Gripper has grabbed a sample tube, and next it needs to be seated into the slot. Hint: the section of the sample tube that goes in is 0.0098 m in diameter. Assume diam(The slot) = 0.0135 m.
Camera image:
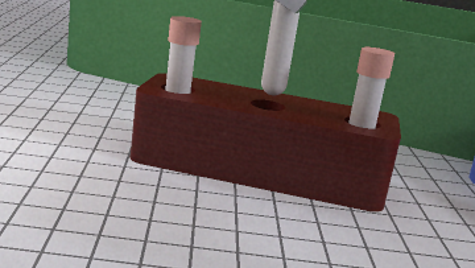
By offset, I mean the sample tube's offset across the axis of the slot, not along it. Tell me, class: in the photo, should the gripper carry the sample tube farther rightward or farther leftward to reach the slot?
It should carry it farther leftward.
